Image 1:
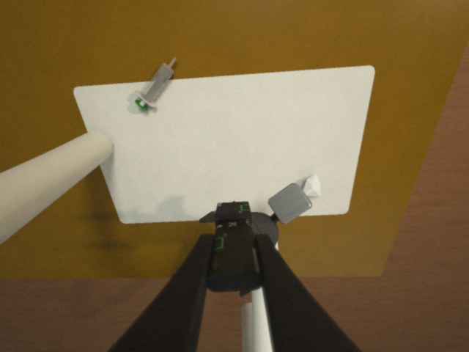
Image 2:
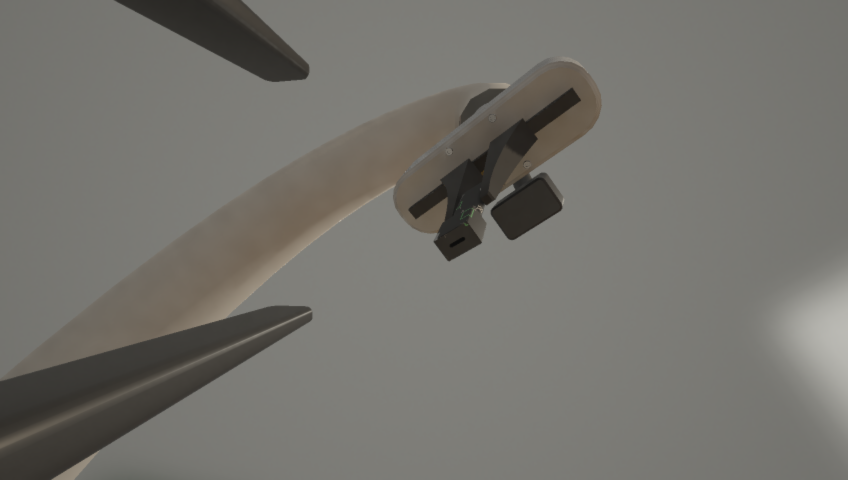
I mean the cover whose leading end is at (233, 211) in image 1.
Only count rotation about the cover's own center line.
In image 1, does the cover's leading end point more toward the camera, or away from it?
away
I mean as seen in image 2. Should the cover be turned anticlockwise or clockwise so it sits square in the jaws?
anticlockwise
